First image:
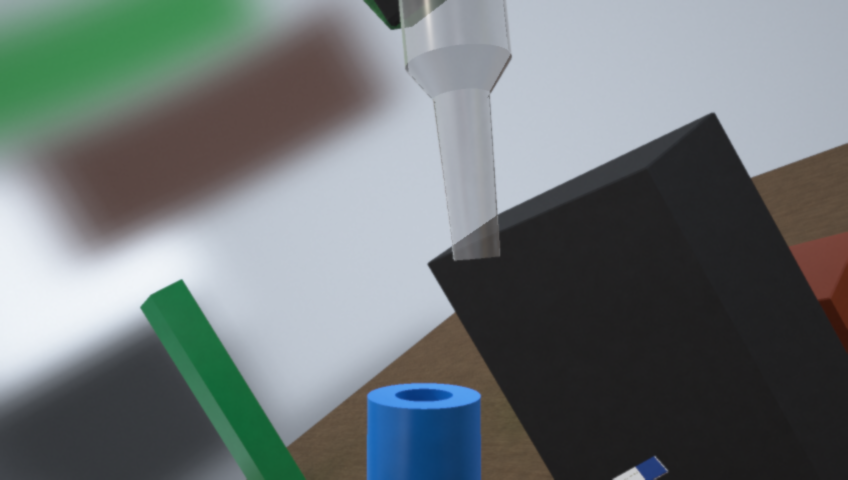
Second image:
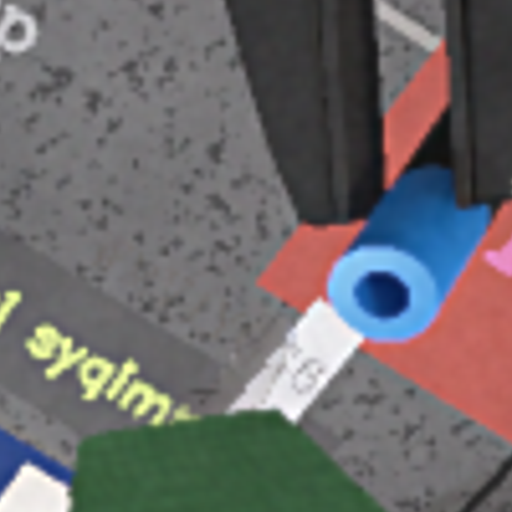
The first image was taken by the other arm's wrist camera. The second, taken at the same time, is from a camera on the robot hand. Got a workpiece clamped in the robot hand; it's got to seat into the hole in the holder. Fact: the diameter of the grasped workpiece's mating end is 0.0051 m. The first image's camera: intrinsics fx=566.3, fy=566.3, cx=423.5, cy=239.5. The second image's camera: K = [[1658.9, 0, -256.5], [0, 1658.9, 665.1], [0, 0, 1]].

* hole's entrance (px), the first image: (424, 394)
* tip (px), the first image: (476, 258)
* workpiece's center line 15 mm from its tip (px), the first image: (460, 91)
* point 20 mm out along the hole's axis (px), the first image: (424, 187)
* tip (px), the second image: (274, 332)
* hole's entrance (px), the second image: (382, 295)
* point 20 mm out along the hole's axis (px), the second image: (306, 412)
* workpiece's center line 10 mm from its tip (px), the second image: (241, 389)
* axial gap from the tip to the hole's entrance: 13.0 mm
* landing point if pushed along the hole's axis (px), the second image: (324, 259)
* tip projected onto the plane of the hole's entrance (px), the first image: (477, 406)
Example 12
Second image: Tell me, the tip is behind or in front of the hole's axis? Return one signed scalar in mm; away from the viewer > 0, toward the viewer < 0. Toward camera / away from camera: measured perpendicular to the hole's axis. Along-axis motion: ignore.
-0.2
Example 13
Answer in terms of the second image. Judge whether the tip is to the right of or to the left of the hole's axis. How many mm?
6.6 mm left
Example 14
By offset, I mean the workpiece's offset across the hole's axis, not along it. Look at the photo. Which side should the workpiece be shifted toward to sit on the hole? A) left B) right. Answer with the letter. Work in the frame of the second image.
B
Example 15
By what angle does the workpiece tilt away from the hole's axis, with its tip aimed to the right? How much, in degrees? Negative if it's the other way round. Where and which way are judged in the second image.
-3
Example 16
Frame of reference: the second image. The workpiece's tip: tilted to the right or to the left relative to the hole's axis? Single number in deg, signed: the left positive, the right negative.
3
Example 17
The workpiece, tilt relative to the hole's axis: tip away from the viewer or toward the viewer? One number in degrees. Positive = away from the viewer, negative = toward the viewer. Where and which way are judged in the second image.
5
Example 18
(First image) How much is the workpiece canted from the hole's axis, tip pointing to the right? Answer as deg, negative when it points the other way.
5
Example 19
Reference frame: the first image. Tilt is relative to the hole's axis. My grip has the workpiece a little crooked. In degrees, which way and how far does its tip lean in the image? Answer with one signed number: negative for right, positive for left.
-5°
